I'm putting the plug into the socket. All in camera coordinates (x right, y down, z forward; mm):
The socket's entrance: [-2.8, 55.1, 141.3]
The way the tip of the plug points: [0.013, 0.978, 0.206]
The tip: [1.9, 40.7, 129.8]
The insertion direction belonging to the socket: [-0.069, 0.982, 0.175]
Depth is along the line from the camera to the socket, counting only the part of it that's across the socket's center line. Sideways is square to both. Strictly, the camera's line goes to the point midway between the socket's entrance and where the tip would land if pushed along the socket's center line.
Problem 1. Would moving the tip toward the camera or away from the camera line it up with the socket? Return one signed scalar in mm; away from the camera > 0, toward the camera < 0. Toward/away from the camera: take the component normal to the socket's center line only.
8.7

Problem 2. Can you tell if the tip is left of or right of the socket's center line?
Right

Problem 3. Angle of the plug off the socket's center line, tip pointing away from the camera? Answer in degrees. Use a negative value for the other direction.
2

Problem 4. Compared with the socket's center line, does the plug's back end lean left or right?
Left
